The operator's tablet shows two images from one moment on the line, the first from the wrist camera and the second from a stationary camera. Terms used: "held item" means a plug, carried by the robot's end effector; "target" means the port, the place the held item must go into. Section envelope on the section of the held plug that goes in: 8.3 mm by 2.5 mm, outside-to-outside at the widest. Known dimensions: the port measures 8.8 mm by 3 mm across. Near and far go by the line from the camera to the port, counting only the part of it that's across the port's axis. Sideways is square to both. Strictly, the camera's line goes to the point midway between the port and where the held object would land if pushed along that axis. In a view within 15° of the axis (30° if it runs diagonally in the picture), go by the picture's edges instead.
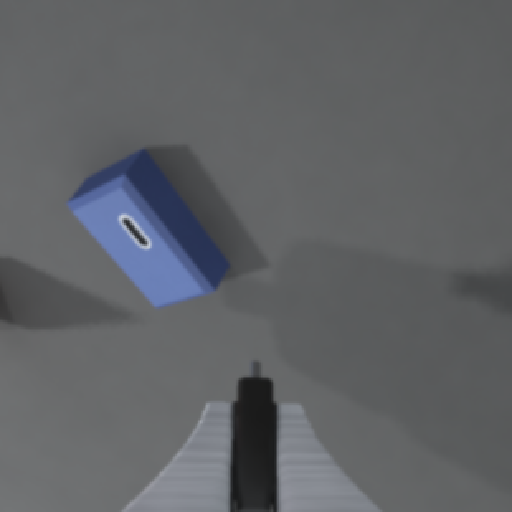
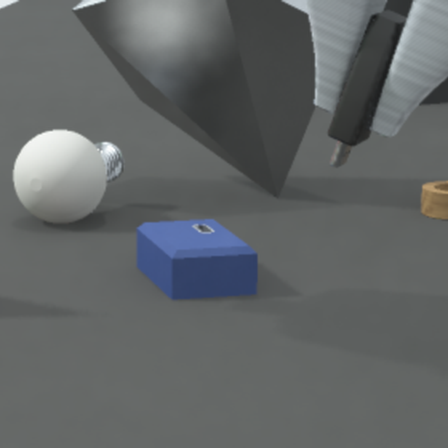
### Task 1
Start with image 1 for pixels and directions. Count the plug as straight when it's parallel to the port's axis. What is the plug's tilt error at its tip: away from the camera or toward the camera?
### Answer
The tip is off by 9° away from the camera.
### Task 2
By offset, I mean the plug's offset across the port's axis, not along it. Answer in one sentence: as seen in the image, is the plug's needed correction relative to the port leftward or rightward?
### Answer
Its needed correction is leftward.
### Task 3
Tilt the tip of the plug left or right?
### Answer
Right
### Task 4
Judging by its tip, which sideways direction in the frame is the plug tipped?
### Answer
Left
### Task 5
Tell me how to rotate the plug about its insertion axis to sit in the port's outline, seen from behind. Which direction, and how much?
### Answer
Counterclockwise, 36 degrees
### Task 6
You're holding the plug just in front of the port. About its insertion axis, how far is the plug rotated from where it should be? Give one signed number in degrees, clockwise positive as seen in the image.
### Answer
+36°
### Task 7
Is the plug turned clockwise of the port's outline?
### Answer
Yes.
